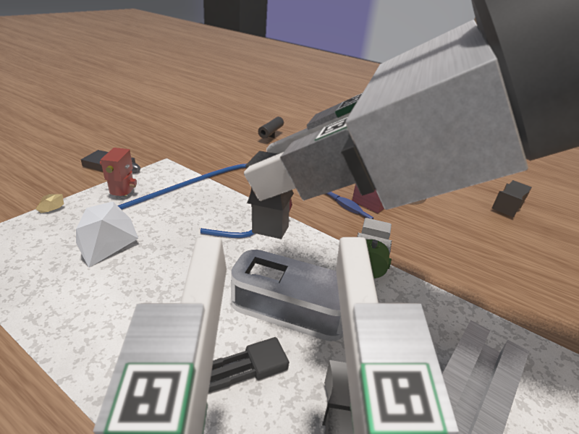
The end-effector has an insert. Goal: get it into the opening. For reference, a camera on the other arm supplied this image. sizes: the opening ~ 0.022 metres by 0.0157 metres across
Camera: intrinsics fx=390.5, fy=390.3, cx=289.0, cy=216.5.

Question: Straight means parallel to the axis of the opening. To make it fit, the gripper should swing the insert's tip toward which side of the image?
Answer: Left
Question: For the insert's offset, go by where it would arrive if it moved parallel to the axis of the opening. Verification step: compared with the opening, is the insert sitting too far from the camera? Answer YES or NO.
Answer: YES
